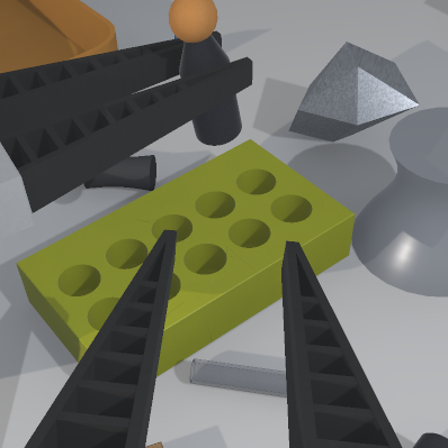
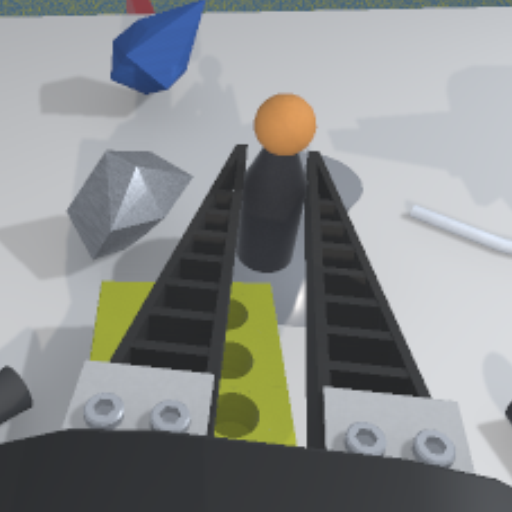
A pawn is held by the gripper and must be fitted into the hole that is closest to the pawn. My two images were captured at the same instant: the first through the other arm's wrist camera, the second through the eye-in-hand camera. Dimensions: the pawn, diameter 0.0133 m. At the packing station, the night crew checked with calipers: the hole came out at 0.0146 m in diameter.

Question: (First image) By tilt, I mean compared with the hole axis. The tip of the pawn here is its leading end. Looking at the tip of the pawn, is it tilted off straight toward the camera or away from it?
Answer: Away
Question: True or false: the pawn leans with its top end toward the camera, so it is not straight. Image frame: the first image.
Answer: True
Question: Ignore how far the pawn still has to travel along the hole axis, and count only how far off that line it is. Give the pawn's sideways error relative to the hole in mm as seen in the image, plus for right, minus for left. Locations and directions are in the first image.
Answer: +6.1 mm
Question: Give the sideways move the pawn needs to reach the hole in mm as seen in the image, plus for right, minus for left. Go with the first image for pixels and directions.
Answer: -6.1 mm
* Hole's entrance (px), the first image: [205, 258]
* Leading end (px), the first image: [218, 130]
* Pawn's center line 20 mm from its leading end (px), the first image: [206, 74]
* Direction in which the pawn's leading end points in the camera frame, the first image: [0.23, 0.56, 0.80]
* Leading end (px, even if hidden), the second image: [264, 251]
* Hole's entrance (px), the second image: [232, 414]
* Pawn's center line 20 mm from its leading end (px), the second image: [274, 189]
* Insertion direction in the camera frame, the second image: [-0.05, 0.82, 0.57]
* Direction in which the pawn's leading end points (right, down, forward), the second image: [-0.06, 0.71, 0.70]
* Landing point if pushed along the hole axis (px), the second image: [246, 400]
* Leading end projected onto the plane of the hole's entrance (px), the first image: [223, 259]
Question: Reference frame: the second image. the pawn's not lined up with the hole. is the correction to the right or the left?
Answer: to the left
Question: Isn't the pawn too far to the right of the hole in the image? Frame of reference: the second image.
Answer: Yes
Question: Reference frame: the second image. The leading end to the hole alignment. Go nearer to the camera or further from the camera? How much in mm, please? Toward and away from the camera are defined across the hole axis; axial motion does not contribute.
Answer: 5.2 mm nearer
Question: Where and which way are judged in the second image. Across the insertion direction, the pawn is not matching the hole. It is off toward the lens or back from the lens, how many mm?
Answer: Back from the lens, 5.2 mm.
